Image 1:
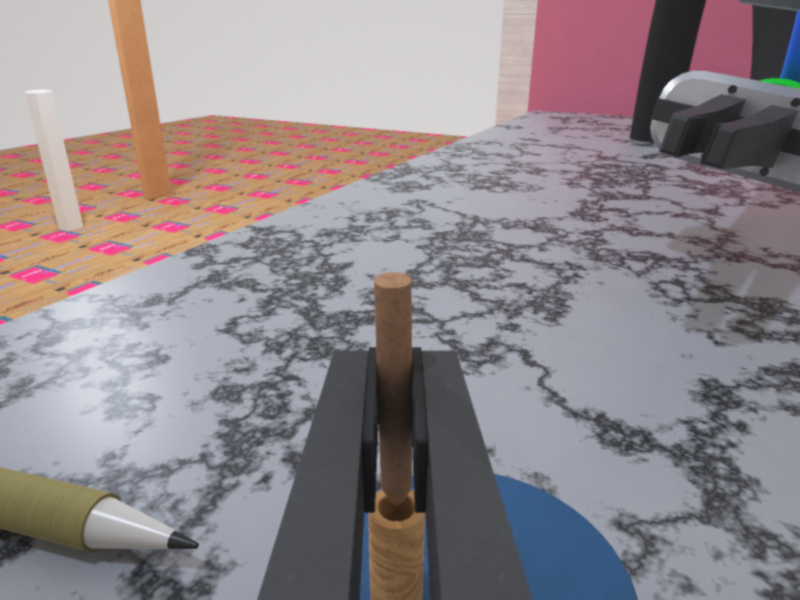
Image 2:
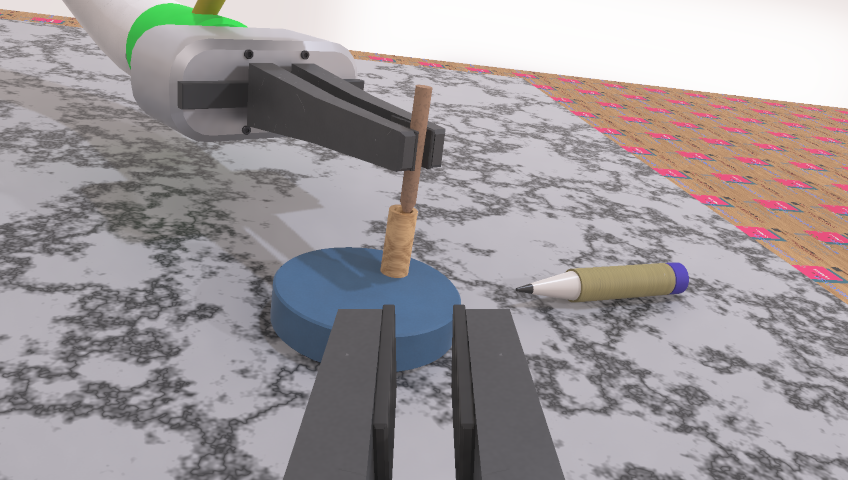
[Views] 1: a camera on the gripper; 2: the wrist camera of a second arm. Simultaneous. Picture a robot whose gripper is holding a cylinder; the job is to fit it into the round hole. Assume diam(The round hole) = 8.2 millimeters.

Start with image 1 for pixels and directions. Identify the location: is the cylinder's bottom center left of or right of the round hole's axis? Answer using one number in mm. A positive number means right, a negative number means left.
0.0
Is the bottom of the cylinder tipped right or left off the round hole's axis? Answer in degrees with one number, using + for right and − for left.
1
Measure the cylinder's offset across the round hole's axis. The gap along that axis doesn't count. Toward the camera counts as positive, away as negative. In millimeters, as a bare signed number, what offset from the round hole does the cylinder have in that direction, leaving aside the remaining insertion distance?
-2.3
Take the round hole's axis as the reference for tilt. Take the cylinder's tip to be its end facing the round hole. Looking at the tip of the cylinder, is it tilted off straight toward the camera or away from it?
Away
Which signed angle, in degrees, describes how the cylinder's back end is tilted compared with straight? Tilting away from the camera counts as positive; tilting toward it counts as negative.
-2°
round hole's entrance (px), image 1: [396, 506]
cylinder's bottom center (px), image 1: [396, 498]
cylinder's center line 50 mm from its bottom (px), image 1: [393, 308]
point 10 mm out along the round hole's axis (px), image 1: [396, 472]
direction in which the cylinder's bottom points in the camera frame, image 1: [0.02, 0.89, 0.45]
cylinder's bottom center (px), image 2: [406, 211]
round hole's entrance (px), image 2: [403, 209]
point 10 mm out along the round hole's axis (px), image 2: [406, 189]
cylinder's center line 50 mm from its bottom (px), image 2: [422, 100]
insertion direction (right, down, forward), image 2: [-0.15, 0.91, 0.39]
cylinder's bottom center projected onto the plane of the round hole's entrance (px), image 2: [406, 211]
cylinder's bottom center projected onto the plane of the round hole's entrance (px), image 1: [396, 499]
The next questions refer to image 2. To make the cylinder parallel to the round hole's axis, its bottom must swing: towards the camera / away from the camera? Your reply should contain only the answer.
away
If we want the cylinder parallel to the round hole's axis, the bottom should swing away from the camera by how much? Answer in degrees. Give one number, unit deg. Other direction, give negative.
2
